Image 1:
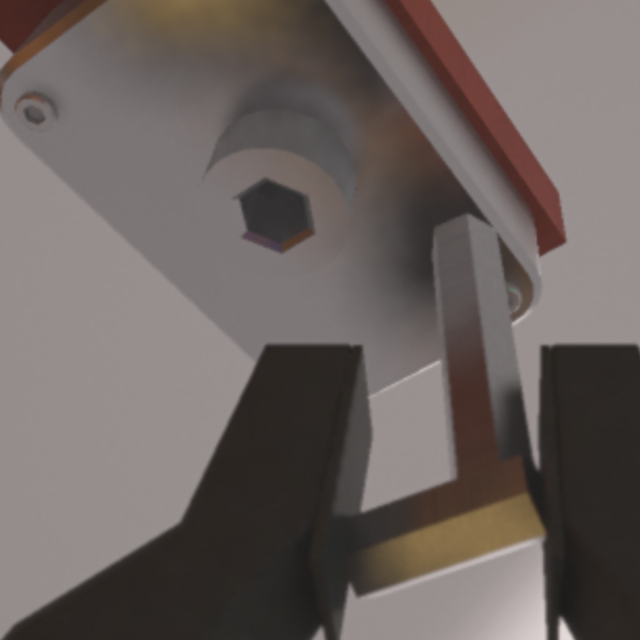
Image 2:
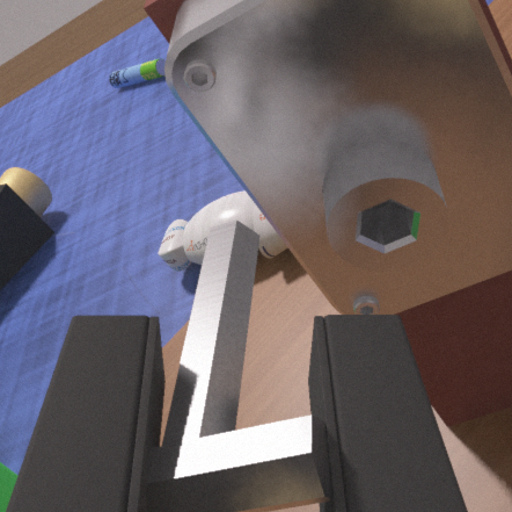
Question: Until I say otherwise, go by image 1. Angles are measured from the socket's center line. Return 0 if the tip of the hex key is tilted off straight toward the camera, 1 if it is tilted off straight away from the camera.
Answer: 0
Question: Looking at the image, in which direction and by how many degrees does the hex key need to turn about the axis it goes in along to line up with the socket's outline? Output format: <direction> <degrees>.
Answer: counterclockwise 8
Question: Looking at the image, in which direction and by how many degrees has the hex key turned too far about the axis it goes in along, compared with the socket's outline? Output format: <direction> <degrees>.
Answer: clockwise 8
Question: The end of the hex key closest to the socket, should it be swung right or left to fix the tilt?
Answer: It should be swung right.
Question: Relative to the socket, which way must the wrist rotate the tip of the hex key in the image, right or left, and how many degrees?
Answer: Right, 4 degrees
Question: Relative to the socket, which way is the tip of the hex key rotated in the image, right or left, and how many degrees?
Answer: Left, 4 degrees
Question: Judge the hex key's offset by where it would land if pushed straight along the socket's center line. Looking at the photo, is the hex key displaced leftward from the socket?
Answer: No
